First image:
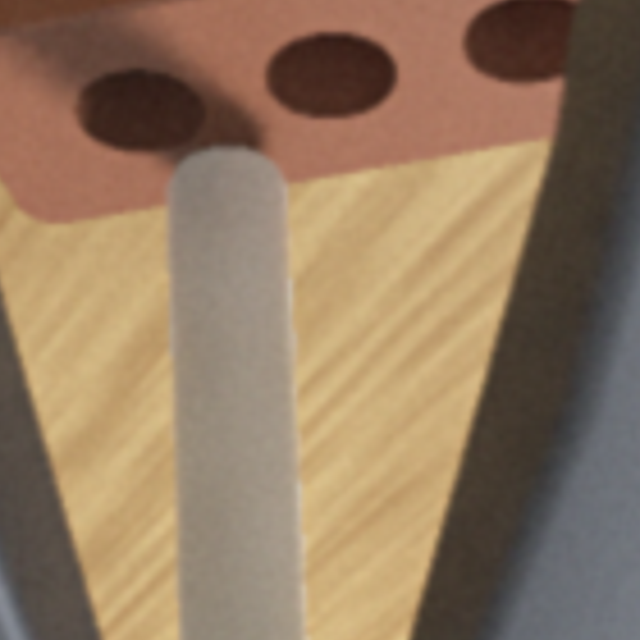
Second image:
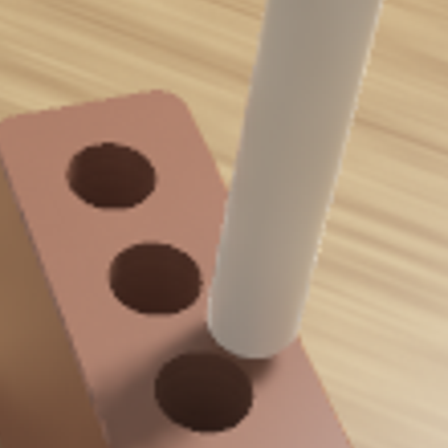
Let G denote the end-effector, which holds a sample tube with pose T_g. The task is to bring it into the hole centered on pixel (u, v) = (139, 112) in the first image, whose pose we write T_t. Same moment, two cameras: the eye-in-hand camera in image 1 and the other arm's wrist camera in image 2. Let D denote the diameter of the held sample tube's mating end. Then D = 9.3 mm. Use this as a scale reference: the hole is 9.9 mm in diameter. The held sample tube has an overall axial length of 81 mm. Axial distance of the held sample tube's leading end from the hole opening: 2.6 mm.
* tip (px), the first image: (226, 182)
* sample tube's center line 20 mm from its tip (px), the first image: (234, 413)
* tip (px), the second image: (251, 325)
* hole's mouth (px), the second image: (203, 391)
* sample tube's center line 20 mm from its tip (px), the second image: (282, 187)
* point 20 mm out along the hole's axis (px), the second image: (231, 263)
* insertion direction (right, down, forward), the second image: [-0.03, 0.62, 0.78]
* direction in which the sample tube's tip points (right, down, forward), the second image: [-0.03, 0.65, 0.76]
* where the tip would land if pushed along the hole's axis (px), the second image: (247, 340)
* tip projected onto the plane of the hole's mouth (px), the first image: (226, 153)
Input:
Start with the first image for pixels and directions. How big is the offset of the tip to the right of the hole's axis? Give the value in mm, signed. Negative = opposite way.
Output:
6.6
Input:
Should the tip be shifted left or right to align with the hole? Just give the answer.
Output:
left
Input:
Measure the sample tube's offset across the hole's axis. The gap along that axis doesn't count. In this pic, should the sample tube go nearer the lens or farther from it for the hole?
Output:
Nearer
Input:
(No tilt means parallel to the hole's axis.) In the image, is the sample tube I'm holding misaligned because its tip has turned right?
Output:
No
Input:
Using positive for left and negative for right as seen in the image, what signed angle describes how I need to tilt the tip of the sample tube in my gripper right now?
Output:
-2°
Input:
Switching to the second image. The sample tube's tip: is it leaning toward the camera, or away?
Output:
toward
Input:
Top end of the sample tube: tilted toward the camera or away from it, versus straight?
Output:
Away
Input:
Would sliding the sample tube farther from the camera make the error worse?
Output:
Yes
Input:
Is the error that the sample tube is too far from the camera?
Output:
Yes
